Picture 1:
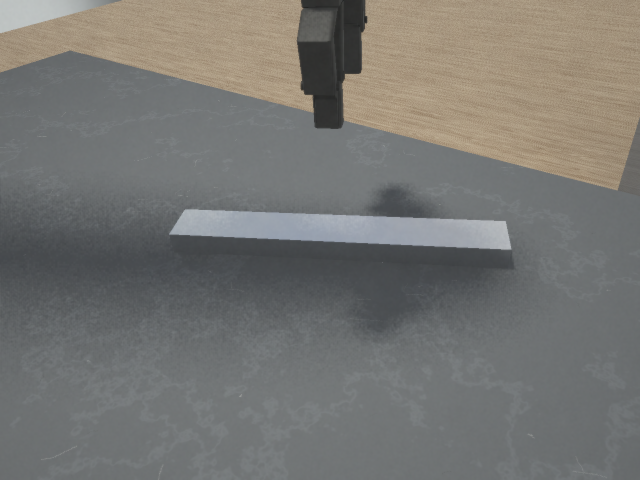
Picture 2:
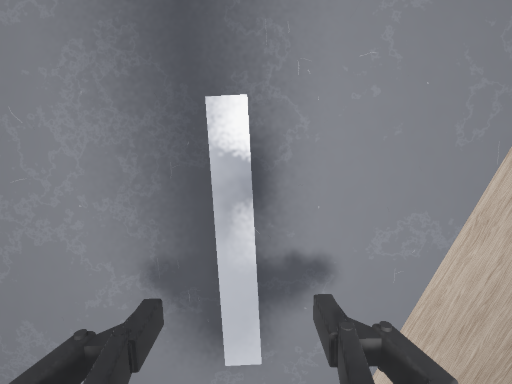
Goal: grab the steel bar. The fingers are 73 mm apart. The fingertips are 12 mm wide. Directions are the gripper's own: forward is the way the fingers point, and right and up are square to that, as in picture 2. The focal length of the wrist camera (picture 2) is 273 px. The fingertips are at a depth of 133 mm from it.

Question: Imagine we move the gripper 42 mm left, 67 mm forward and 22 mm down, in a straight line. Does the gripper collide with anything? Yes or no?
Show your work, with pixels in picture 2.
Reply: Path of the gripper's tip: [238, 309] to [188, 287]
Height above the table: 106 mm to 39 mm
Nothing is in the way.
Answer: No

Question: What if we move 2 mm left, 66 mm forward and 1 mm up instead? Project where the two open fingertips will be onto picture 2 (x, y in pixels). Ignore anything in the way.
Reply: [191, 258] and [291, 255]

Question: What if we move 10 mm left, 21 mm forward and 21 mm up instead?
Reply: [154, 255] and [286, 251]

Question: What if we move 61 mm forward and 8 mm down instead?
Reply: [192, 272] and [294, 269]
